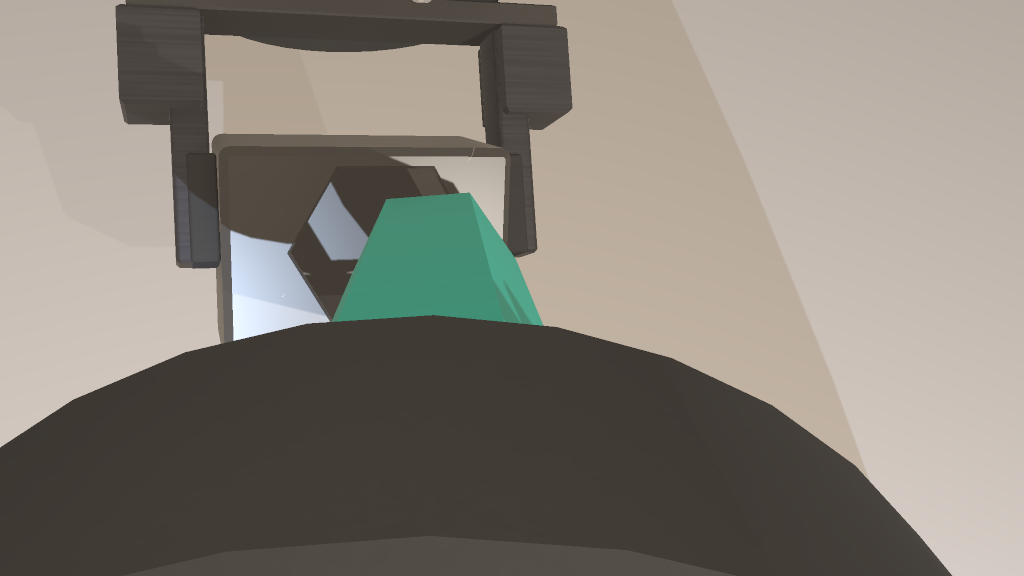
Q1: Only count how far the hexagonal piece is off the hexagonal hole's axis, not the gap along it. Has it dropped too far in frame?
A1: Yes

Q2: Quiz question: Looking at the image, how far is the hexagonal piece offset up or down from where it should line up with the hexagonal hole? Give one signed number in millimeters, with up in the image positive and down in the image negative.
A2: -3.8 mm

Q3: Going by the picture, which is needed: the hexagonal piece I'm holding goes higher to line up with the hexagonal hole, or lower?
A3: higher

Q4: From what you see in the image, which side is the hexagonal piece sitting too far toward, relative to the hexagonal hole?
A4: The right

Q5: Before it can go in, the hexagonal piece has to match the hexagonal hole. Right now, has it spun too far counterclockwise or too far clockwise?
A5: counterclockwise

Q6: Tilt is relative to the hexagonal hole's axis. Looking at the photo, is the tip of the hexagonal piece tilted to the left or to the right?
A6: To the right.
